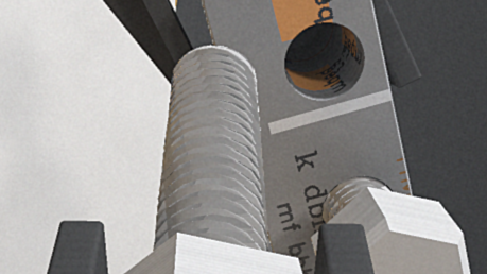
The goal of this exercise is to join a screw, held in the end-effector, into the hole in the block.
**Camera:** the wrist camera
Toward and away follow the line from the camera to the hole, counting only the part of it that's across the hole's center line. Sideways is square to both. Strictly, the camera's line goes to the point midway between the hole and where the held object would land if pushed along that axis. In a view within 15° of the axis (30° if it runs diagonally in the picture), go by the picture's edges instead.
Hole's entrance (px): (324, 61)
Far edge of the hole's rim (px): (340, 95)
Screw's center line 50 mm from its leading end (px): (211, 224)
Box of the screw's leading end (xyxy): [174, 46, 252, 113]
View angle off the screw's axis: 31 degrees
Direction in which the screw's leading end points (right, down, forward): [0.02, -0.53, 0.85]
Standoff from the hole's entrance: 12.7 mm
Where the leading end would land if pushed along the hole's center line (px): (209, 65)
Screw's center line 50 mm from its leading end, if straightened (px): (236, 169)

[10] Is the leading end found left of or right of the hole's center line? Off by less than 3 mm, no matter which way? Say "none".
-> Left

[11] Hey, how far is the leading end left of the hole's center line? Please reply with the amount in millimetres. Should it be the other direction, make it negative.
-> +25.6

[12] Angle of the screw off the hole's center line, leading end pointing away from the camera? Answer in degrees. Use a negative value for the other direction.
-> -9

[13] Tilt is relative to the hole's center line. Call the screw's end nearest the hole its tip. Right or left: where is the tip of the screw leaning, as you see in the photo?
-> right

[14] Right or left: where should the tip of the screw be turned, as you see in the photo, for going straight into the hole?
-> left
